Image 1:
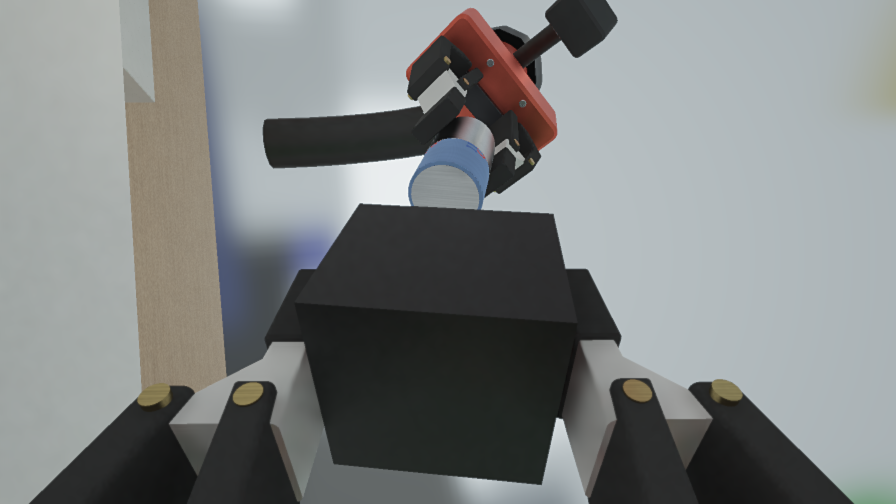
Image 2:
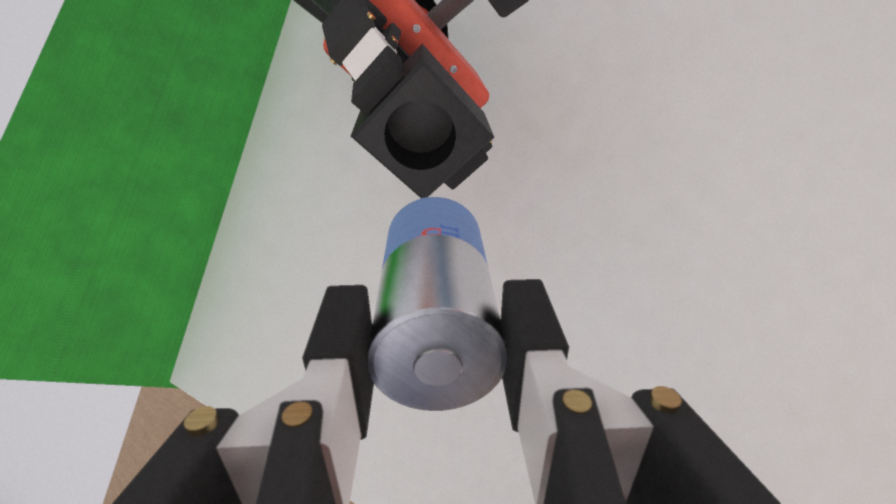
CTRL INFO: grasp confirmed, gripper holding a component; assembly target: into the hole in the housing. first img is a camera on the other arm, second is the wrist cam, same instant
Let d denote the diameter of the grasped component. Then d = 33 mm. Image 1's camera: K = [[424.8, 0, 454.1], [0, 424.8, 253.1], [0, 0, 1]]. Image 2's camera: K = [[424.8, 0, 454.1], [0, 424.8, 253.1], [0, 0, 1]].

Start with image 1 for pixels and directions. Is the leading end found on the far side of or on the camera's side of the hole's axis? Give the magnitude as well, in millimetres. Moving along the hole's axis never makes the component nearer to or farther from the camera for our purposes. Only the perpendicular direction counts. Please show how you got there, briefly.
Image 1: leading end at x=444, y=197, hole at x=459, y=284
Image 2: leading end at x=434, y=239, hole at x=420, y=136
Let g be the gap along the axis, d the offset away from image 1's camera, and s the offset to the right in image 1
s ≈ -11.1 mm
In image 1 it looks 36.1 mm out along the axis: 0.6 g - 0.8 d - 0.06 s = 36.1
In image 2 it looks 35.2 mm out along the axis: 0.34 g + 0.77 d - 0.54 s = 35.2
Solving: g = 69.0 mm, d = 7.5 mm
Answer: far side, 7.5 mm
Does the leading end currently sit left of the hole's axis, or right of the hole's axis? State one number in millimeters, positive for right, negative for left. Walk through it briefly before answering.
Leading end at x=444, y=197, hole at x=459, y=284
Gap along the axis ≈ 69.2 mm
Pushed straight in, it lands at x=417, y=297
Its miss has a component of 38.4 px left
Scale that way ≈ 3.48 px/mm
Offset = 38.4 / 3.48 = 11.0 mm
Answer: -11.0
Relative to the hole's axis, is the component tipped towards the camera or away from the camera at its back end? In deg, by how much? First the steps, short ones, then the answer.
Leading end at x=444, y=197
50 mm back along its center line: x=462, y=153
If it were straight, that would be at x=455, y=157
The difference has a component of 5.0 px towards the camera
At about 1.83 px/mm, that's 5.0 / 1.83 = 2.7 mm
Its back end leans asin(2.7 / 50) = 3° that way, so its leading end points away from the camera
Answer: towards, 3°
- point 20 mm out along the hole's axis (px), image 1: x=464, y=247
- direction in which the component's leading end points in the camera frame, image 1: [-0.16, 0.56, -0.81]
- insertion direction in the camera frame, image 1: [-0.10, 0.53, -0.84]
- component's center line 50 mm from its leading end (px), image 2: x=437, y=333
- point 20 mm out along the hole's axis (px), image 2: x=420, y=152
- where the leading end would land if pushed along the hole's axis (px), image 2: x=430, y=161
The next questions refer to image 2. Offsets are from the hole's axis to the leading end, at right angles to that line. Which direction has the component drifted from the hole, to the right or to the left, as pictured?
It has drifted to the right.
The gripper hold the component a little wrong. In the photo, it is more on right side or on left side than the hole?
Right side
